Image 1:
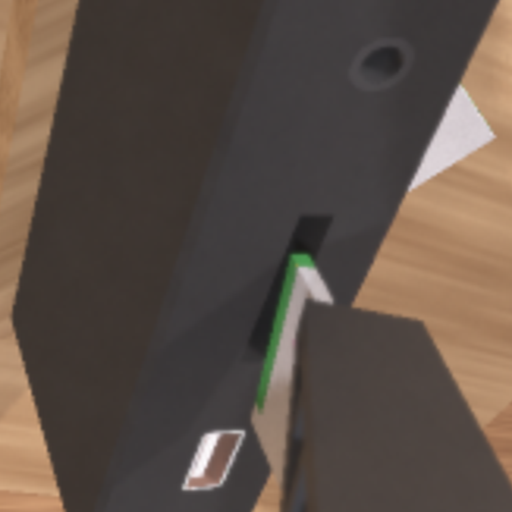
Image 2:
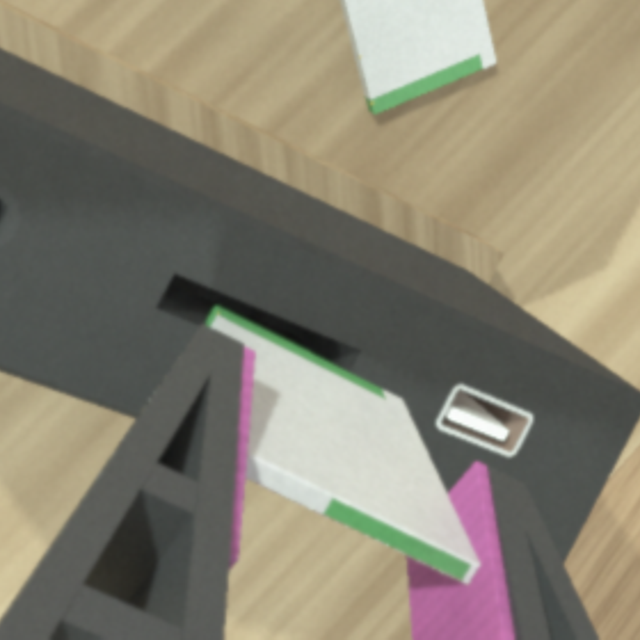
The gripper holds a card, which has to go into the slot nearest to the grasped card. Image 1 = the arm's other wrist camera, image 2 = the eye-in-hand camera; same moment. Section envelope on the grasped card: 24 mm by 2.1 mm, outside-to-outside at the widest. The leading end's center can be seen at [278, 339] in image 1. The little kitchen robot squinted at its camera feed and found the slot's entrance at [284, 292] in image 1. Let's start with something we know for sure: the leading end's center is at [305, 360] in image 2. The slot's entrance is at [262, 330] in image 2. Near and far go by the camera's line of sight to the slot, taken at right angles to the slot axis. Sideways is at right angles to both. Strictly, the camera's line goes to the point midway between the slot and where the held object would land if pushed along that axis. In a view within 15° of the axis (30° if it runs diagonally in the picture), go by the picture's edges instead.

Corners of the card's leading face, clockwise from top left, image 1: [290, 253], [308, 254], [266, 419], [250, 419]
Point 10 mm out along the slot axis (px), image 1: [310, 358]
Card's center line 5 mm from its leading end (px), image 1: [289, 364]
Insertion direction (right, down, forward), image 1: [-0.32, -0.82, 0.48]
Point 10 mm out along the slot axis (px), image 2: [298, 370]
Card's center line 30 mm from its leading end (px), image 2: [352, 507]
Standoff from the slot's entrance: 3.4 mm
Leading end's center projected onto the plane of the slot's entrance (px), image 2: [293, 347]
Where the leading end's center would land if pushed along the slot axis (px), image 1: [269, 318]
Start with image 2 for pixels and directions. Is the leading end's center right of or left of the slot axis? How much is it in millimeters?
Right, 1.2 mm
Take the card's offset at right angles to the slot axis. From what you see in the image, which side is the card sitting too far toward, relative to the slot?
The right
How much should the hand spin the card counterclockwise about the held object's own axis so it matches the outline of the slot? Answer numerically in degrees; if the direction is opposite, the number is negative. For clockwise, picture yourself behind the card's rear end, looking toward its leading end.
0
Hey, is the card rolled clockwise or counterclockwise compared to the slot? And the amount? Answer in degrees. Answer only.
0°
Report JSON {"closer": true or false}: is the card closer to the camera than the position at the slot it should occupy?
{"closer": false}
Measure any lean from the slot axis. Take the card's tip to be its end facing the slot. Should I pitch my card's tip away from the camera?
No.
